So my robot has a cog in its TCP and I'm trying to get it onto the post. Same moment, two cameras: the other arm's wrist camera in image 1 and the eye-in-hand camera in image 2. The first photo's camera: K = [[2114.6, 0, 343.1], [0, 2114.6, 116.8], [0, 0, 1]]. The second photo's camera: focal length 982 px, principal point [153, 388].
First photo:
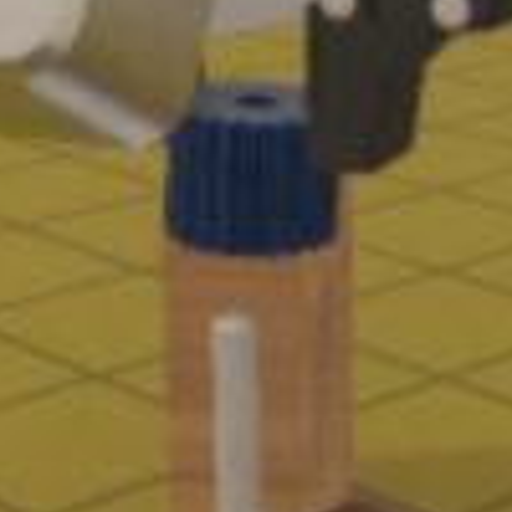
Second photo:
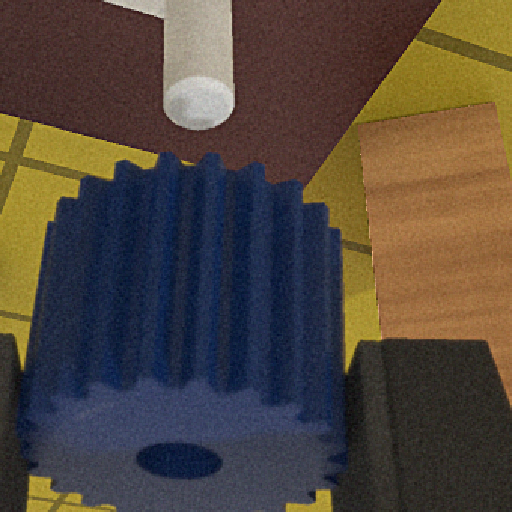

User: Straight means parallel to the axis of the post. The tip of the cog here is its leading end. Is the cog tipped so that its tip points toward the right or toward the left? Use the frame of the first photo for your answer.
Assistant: Its tip points toward the left.
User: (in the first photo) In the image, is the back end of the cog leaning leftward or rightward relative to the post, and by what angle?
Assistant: Rightward, 2.9°
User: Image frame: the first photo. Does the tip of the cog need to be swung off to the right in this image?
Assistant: Yes.
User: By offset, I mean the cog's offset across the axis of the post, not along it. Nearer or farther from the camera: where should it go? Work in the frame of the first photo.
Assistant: nearer
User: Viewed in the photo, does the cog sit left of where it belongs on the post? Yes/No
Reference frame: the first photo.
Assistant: No
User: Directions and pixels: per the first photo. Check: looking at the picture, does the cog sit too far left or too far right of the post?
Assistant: Too far right
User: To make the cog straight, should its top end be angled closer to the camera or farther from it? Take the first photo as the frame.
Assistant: It should be angled farther from the camera.
